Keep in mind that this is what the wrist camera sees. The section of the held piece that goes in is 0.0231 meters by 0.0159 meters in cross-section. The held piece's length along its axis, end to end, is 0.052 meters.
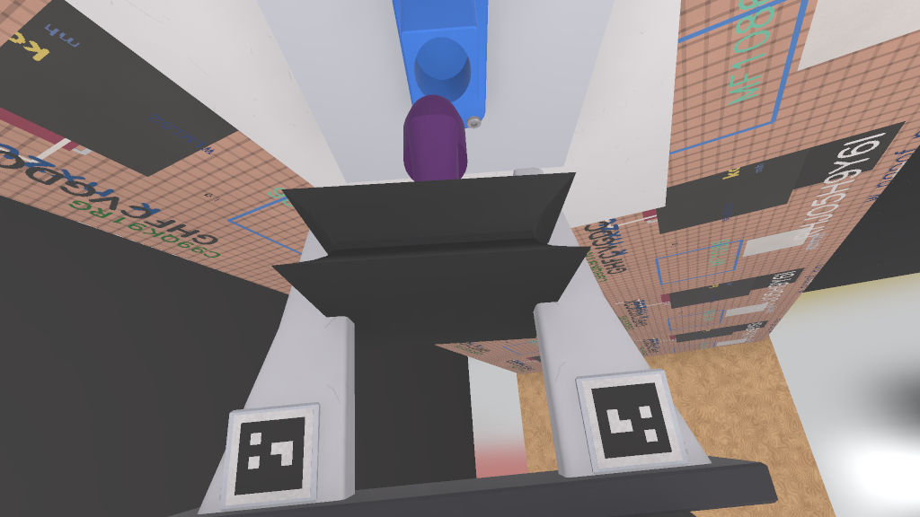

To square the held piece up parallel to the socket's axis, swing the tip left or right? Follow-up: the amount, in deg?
0°
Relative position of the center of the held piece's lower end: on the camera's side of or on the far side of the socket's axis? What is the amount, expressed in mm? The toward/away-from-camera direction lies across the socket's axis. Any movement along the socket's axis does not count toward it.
camera's side, 2 mm
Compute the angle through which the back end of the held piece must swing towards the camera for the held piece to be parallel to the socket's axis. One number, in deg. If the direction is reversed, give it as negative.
0
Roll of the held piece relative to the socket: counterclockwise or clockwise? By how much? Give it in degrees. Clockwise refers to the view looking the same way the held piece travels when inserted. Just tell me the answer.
clockwise, 1°
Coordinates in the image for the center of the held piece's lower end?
(434, 122)
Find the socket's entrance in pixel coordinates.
(442, 73)
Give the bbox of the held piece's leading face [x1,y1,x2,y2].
[408, 94, 459, 146]
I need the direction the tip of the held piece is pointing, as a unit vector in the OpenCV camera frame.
[-0.06, -0.91, 0.41]
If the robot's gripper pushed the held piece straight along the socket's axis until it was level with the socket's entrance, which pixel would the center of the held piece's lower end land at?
(431, 67)
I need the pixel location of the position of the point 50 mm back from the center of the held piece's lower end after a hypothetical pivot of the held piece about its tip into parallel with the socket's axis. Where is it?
(443, 304)
